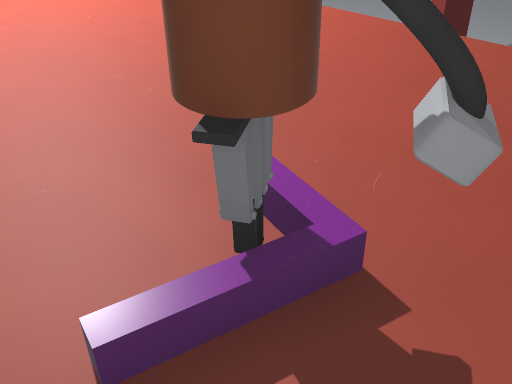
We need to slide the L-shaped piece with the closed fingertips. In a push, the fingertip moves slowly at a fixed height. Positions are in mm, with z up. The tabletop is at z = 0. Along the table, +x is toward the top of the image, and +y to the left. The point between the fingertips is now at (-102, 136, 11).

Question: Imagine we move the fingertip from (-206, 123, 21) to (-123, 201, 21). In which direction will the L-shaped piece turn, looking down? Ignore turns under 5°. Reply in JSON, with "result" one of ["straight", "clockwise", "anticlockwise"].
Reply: {"result": "clockwise"}
